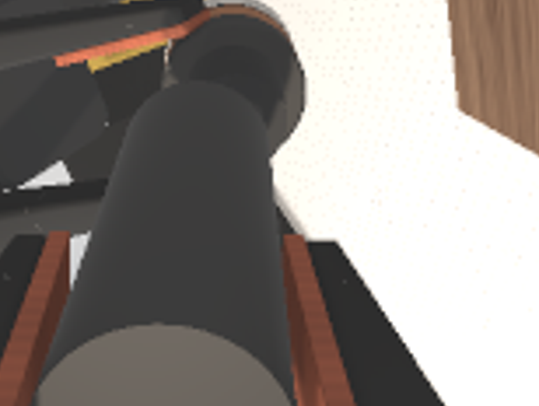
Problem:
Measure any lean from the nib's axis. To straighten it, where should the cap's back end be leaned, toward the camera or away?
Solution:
It should be leaned toward the camera.
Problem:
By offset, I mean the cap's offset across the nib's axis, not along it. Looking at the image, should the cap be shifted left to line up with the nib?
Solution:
No
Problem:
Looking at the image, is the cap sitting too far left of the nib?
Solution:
Yes
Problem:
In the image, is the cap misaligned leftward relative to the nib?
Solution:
Yes
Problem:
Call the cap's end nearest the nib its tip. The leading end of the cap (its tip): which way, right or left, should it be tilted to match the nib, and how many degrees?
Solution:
Left, 2°
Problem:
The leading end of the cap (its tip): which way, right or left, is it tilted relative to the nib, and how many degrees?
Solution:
Right, 2°
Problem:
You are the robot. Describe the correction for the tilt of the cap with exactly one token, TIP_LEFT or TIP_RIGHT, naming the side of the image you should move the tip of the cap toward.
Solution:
TIP_LEFT
